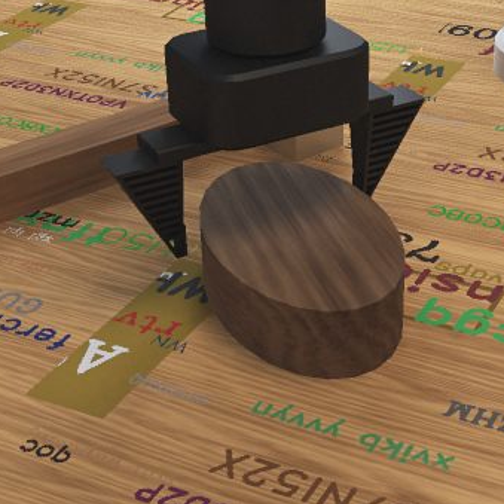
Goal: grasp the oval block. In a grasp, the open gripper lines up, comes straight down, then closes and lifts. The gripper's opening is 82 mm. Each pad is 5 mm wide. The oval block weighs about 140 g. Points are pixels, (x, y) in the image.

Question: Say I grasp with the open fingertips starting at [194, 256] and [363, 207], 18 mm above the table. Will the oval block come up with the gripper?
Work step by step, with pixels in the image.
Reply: Way in: clear.
The fingers overlap it by 12 mm from their tips.
Width at the pads: 72 mm
Once gripped, the pads press on it about 10° from head-on.
Weight: about 140 g
Center of mass: [299, 260], 22 mm horizontally from the middle of where it's gripped
The pads can hold that.
Answer: Yes.
